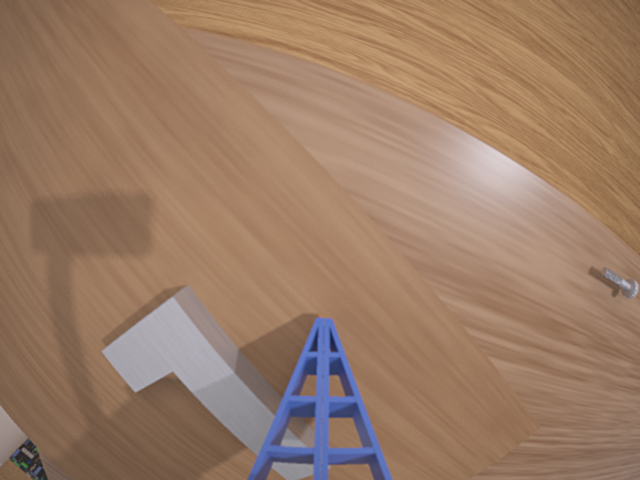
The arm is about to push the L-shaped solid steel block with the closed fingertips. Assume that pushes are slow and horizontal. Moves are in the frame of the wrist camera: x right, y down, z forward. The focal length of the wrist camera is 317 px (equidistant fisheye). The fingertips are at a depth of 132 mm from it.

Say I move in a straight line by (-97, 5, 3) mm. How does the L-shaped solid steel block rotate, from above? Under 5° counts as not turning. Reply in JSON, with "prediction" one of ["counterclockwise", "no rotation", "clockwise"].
{"prediction": "counterclockwise"}

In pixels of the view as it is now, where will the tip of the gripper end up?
(129, 326)

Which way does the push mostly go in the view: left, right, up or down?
left

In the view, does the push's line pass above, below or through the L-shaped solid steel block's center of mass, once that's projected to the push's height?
Above it
